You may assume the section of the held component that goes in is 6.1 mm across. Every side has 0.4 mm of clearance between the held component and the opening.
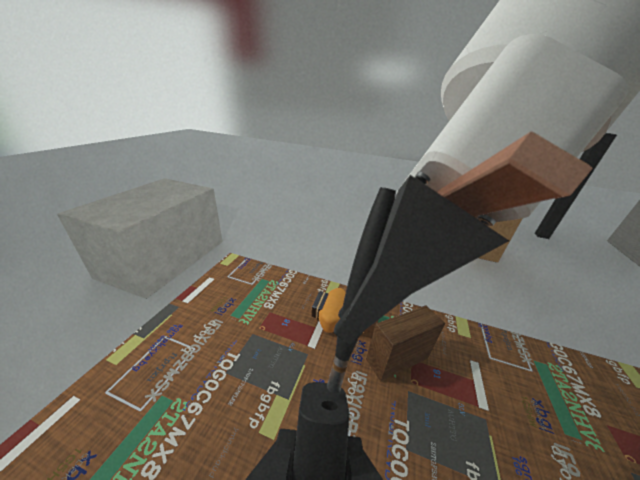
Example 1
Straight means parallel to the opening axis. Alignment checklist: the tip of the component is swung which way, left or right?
left
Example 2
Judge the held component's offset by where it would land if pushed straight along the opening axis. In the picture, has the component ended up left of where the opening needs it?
No
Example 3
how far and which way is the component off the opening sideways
1 mm right
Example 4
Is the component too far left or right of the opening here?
right
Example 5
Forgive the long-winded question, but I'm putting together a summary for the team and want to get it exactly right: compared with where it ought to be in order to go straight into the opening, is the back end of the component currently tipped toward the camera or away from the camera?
Toward
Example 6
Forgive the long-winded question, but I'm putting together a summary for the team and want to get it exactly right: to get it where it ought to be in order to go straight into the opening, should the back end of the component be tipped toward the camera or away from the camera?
Away
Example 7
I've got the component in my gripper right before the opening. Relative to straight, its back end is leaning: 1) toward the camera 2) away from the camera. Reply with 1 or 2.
1
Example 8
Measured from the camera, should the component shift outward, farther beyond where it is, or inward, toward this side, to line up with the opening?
Inward
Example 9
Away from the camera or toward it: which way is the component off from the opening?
away
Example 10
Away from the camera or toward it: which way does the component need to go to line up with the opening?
toward
